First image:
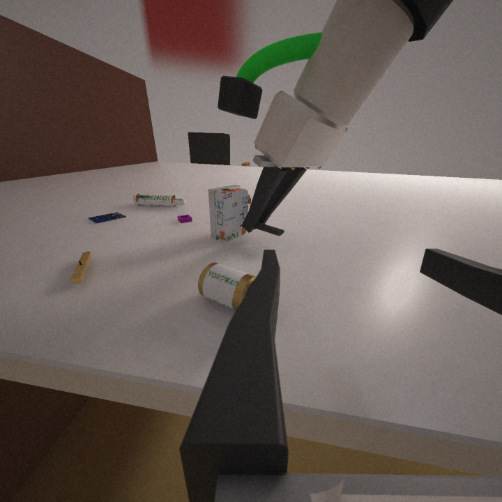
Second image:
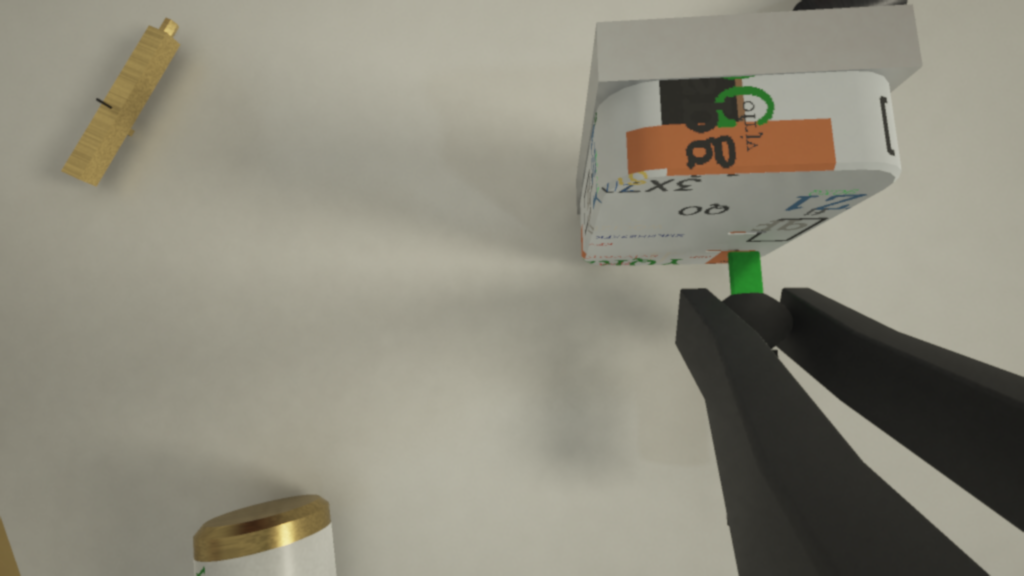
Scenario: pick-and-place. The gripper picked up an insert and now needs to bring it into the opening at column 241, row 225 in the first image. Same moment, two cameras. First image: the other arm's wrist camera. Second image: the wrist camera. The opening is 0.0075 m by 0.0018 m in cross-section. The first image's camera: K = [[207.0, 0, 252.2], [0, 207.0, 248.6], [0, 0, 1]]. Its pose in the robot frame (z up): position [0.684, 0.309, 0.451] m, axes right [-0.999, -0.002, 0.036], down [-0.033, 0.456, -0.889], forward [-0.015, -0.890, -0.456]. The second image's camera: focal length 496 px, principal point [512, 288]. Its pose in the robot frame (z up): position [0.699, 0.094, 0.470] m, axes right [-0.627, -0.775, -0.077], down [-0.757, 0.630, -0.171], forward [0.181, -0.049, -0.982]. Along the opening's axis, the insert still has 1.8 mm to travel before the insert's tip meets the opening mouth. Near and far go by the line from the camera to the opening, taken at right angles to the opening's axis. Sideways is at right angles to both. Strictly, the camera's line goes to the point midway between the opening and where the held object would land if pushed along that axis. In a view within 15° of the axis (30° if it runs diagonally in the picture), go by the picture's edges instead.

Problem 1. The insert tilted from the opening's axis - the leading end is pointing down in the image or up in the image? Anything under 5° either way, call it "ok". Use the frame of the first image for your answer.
ok
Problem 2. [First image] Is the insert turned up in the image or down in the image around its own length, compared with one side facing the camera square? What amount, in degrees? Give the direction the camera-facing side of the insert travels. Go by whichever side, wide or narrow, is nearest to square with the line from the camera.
Can't tell exactly from this view: somewhere between 10° up and 61° down. I'd look again from closer, or from another side.
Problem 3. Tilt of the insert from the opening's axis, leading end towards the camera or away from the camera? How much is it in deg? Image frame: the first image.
0°
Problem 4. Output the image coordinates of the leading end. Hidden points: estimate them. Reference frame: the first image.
[244, 221]
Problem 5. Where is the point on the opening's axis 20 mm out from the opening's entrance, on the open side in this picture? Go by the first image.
[253, 229]
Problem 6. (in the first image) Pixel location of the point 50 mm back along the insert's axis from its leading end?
[275, 231]
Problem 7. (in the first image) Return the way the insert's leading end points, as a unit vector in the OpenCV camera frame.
[-0.78, -0.31, 0.55]
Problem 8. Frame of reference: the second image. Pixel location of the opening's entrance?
[722, 250]
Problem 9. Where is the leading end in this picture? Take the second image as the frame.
[743, 252]
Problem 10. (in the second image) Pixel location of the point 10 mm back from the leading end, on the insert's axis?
[747, 295]
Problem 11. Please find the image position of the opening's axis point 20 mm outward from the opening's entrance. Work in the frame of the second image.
[729, 334]
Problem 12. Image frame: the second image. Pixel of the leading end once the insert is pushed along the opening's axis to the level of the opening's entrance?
[742, 244]
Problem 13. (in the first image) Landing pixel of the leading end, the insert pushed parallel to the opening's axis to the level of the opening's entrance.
[243, 221]
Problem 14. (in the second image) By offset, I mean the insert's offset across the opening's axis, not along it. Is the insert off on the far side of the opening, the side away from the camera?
No
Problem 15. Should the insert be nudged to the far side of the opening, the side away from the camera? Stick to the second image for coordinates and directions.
Yes
